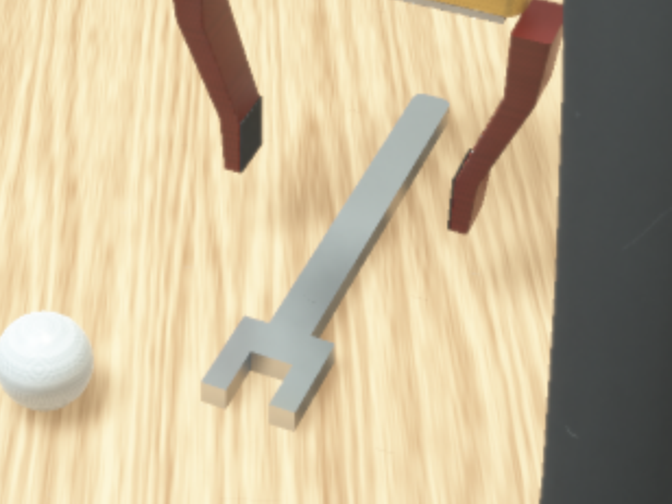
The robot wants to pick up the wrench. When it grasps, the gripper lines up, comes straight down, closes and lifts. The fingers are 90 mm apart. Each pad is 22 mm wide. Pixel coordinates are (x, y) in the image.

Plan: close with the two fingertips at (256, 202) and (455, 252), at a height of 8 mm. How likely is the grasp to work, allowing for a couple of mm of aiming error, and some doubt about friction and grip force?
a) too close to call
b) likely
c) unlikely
a
